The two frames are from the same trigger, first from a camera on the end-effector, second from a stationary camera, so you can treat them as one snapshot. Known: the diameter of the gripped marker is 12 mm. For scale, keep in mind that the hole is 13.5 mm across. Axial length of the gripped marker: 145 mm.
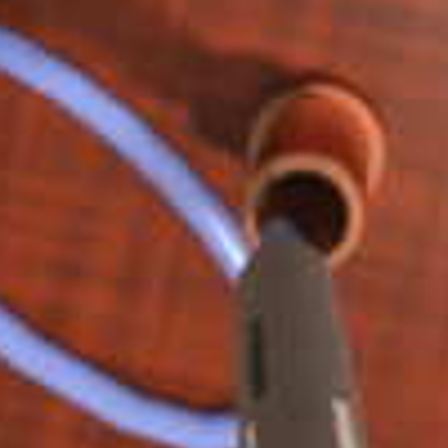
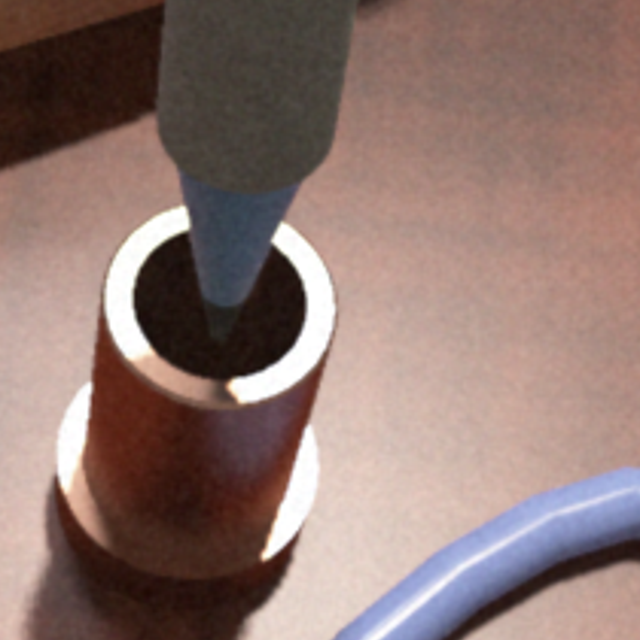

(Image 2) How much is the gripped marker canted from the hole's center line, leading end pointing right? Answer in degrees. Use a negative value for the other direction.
+3
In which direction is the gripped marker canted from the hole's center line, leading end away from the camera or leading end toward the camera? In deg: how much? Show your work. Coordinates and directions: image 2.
If it were straight, the gripped marker would be seen about 28° from end-on
It's seen about 35° from end-on
Its back end leans 35 - 28 = 7° away from the camera, so its leading end points toward the camera
So: toward, 7°
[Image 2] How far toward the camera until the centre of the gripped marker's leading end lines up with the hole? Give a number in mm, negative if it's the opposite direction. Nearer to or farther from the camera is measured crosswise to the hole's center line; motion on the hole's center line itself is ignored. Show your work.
Image 2: leading end at (219, 334), hole at (219, 301)
Image 1: leading end at (276, 215), hole at (302, 216)
Let g be the gap along the axis, d the offset away from image 2's camera, and s the offset to the right in image 2
s ≈ 0.4 mm
In image 2 it looks -2.5 mm out along the axis: 0.48 g + 0.88 d = -2.5
In image 1 it looks -3.6 mm across the axis (right is positive): 0.99 d - 0.12 s = -3.6
Solving: g = 1.4 mm, d = -3.6 mm
So: -3.6
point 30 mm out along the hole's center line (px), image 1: (282, 310)
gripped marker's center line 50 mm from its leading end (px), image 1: (295, 391)
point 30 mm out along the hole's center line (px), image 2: (263, 88)
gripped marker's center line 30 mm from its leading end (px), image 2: (252, 73)
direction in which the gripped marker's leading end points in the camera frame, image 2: [0.01, 0.58, 0.82]
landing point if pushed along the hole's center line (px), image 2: (217, 343)
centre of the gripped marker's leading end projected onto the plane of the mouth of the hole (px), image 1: (277, 211)
